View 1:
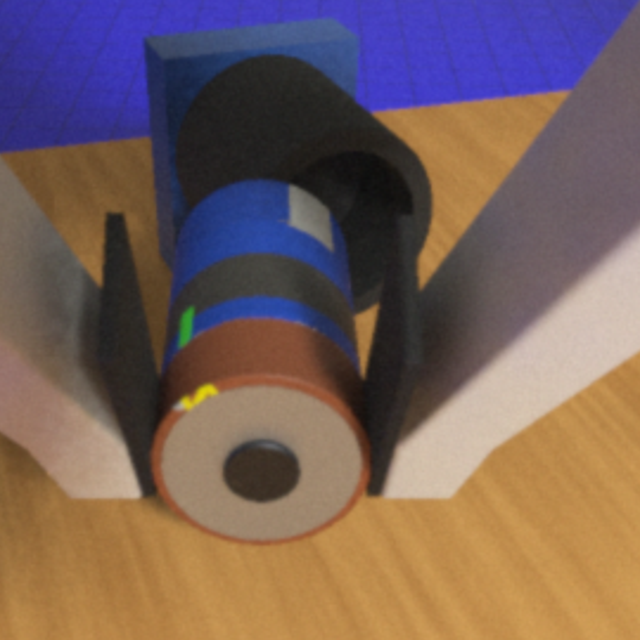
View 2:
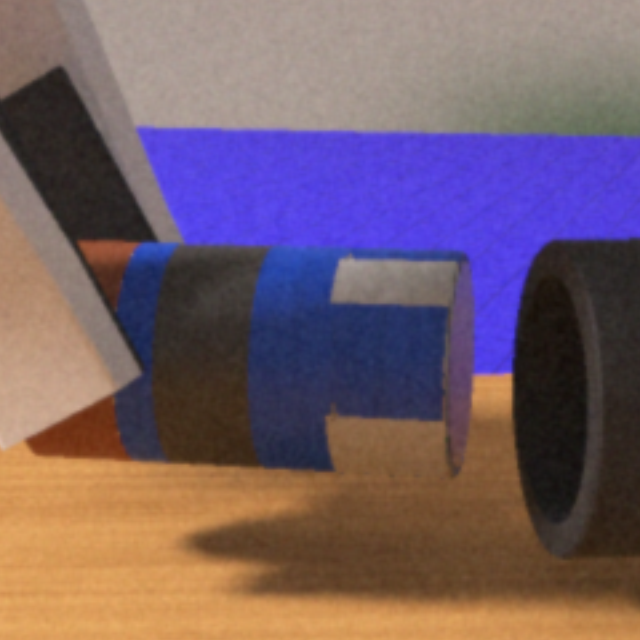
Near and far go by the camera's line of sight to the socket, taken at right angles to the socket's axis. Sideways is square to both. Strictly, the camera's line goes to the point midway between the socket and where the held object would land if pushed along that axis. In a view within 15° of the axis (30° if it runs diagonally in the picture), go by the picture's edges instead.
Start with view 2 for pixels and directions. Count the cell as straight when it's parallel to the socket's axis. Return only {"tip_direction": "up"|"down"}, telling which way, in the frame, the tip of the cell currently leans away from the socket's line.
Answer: {"tip_direction": "down"}

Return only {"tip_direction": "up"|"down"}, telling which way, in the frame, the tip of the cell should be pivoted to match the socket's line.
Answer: {"tip_direction": "up"}

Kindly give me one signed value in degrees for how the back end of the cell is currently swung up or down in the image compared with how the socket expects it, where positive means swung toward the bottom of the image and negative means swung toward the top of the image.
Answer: -4°

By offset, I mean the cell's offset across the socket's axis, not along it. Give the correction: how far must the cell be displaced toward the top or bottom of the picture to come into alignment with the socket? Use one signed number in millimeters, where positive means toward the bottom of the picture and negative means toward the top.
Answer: +4.0 mm

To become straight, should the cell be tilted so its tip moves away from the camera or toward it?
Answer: It should be tilted so its tip moves away from the camera.

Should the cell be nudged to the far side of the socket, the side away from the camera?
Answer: No

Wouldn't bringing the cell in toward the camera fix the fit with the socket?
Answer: Yes

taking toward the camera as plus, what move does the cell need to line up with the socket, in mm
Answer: +15.2 mm
